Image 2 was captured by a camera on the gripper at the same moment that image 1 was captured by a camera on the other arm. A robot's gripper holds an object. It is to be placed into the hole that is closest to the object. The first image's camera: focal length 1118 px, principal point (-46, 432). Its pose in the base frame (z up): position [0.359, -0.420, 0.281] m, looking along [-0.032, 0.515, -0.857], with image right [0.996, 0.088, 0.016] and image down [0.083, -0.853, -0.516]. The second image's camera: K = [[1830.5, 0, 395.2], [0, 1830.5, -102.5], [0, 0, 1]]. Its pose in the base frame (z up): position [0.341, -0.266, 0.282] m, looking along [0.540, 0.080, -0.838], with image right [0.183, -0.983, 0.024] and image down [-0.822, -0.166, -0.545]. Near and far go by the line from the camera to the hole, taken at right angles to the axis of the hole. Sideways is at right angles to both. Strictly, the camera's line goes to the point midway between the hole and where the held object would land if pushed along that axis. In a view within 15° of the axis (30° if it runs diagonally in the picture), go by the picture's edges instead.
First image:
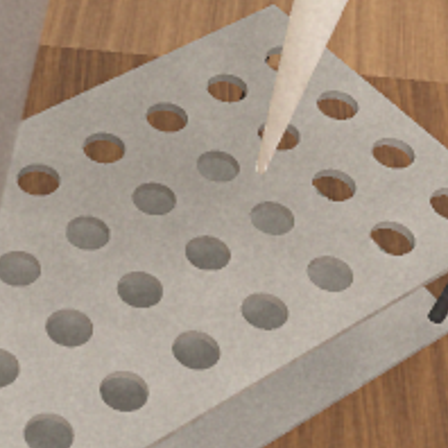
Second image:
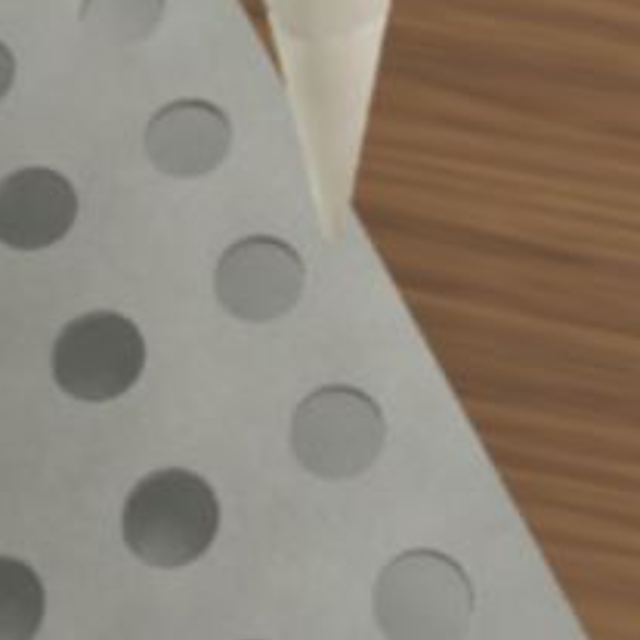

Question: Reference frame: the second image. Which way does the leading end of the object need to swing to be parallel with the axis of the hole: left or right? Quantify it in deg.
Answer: 0 degrees
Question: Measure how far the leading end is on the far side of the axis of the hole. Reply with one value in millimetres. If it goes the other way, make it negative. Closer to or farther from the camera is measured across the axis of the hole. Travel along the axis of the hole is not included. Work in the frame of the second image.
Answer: 0.4
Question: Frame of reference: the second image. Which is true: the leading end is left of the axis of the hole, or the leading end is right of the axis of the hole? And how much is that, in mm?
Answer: Left, 0.2 mm
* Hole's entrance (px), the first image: (196, 350)
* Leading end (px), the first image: (260, 170)
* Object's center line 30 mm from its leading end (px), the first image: (301, 51)
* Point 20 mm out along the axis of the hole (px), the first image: (213, 301)
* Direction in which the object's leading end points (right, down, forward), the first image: [-0.02, 0.52, 0.85]
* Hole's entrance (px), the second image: (337, 432)
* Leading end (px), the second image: (333, 233)
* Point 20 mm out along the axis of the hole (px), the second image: (336, 380)
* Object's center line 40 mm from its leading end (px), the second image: (328, 34)
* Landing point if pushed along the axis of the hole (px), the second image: (335, 428)
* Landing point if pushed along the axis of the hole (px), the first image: (197, 349)
